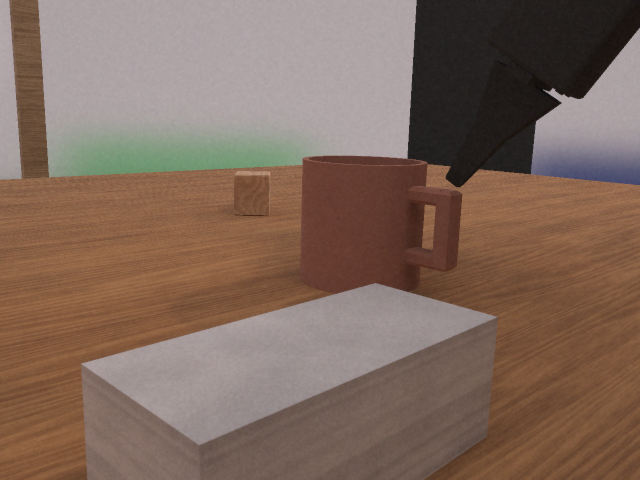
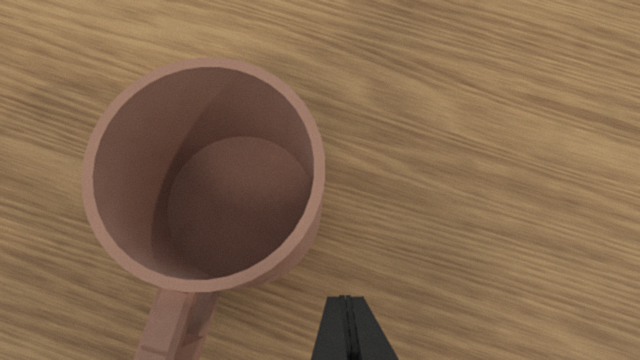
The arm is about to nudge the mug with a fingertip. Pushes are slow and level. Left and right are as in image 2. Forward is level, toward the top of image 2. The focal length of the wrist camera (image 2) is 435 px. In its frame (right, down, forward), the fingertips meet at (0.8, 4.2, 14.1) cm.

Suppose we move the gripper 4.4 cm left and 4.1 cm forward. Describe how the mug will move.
It slides, and turns counterclockwise by about 5° (seen from above).

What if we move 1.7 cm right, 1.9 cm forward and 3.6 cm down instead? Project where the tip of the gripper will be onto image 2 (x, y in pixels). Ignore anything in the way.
(379, 255)

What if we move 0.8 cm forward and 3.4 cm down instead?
(338, 283)
